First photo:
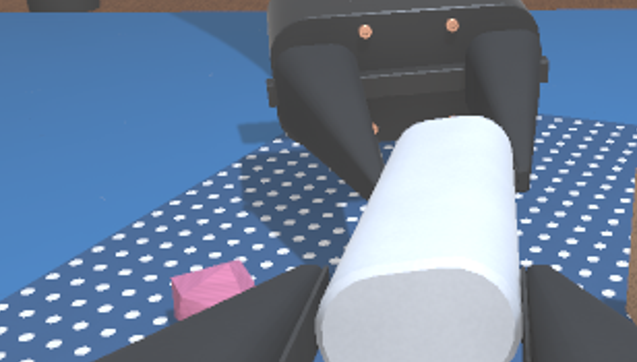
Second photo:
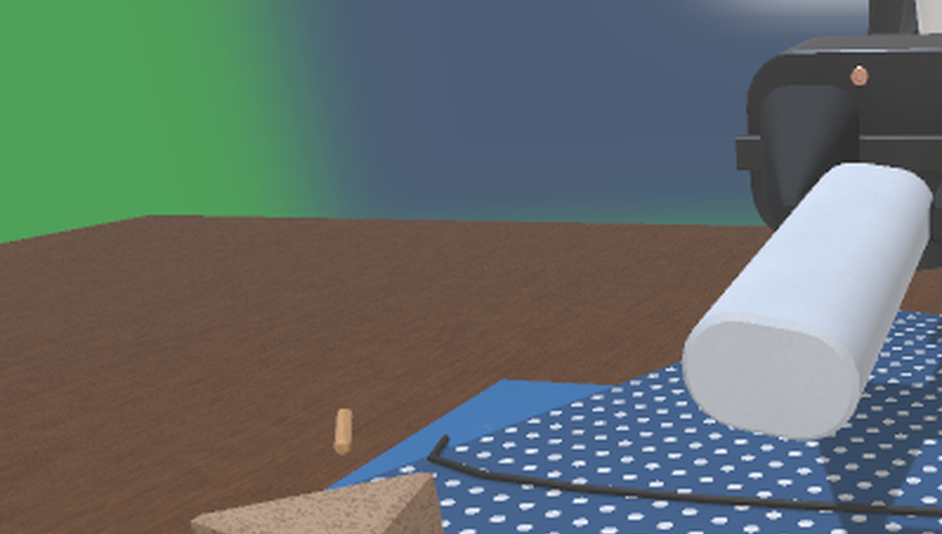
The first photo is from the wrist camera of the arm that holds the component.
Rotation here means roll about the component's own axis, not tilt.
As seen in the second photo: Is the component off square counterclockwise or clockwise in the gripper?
clockwise
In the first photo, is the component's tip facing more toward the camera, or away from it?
away
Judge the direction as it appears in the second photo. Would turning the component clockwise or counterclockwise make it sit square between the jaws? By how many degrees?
counterclockwise, 8°
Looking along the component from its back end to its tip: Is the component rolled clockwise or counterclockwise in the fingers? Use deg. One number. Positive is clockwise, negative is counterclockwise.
-8
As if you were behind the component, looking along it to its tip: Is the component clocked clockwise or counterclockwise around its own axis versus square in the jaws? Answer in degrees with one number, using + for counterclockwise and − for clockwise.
8
